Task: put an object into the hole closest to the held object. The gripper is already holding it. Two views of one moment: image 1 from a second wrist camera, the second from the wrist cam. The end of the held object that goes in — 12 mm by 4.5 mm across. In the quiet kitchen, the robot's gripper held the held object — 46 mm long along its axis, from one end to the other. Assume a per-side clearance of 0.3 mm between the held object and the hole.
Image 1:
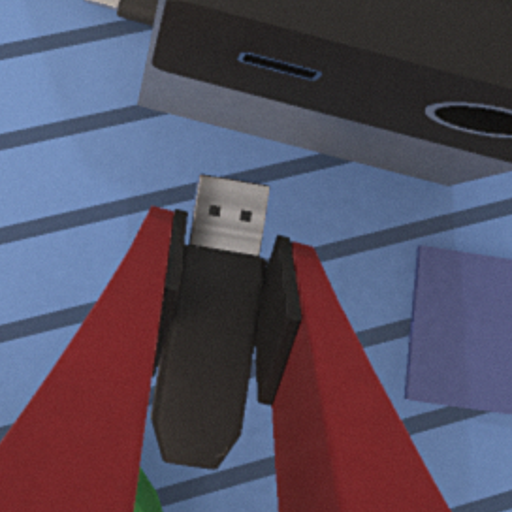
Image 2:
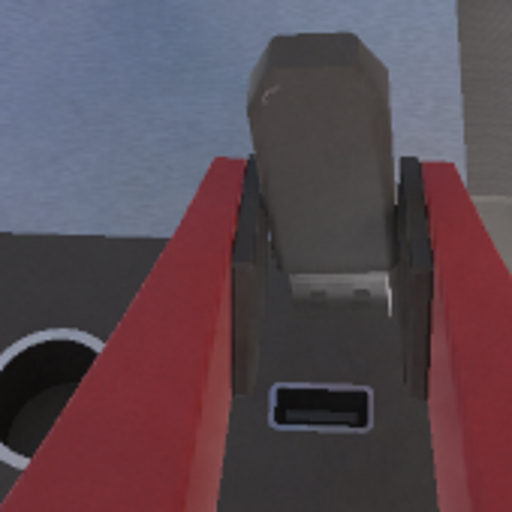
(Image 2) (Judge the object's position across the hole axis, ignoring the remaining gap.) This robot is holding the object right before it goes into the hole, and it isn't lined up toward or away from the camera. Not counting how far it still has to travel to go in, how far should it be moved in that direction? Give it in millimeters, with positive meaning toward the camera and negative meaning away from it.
+4.7 mm
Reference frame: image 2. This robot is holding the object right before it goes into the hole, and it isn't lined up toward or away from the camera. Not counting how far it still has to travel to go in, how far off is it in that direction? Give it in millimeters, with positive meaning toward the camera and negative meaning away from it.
-4.7 mm
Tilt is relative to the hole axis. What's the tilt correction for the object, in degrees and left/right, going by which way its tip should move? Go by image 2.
5° left
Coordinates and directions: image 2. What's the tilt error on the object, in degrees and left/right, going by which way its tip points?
5° right
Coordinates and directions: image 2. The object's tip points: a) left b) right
b
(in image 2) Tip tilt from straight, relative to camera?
4° toward the camera.
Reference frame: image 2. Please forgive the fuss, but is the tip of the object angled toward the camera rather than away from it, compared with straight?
Yes
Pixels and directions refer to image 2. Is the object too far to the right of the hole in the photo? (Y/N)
Y
